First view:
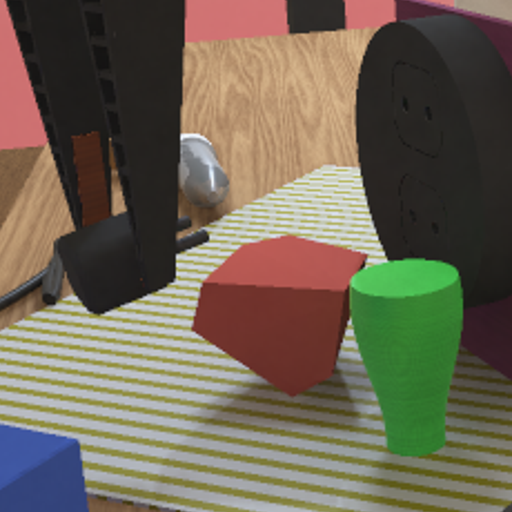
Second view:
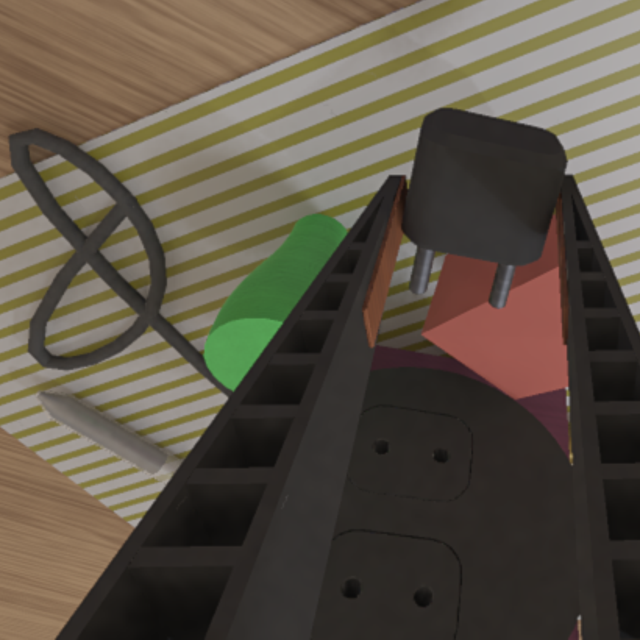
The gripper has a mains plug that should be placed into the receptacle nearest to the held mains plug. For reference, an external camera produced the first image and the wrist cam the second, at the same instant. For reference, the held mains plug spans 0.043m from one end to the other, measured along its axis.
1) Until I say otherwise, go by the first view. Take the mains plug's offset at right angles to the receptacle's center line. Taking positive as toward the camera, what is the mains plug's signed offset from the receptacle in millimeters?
+4.9 mm

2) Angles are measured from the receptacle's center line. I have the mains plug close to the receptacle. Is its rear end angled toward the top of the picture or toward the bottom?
Bottom

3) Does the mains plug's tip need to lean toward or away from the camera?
It needs to lean away from the camera.

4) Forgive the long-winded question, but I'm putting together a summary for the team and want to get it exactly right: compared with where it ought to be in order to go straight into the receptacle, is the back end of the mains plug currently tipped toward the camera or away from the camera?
Away

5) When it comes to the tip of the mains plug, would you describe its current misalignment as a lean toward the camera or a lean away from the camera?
Toward

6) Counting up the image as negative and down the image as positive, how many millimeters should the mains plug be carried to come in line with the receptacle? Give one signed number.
+13.9 mm
